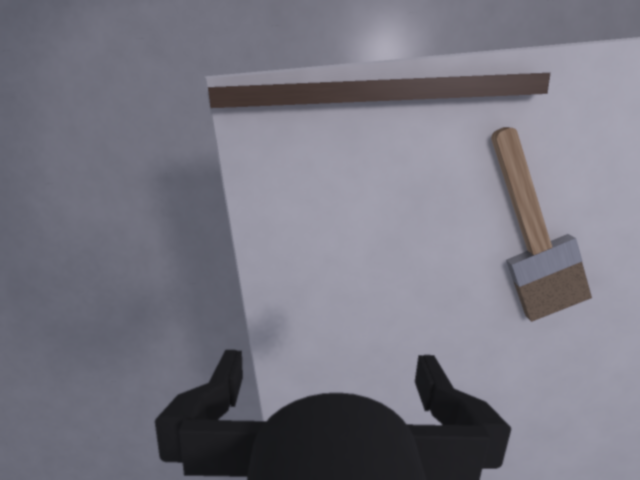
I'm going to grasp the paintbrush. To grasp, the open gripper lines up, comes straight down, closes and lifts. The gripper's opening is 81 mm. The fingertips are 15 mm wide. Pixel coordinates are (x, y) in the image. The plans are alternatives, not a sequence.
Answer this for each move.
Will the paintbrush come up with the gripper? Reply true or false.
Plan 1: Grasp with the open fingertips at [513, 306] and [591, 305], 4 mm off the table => false
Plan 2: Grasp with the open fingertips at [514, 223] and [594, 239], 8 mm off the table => true
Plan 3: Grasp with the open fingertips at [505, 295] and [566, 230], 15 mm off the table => false
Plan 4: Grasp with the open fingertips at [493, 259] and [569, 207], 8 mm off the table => true
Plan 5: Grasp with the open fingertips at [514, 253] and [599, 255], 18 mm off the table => false
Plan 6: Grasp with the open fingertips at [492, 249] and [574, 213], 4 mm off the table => true
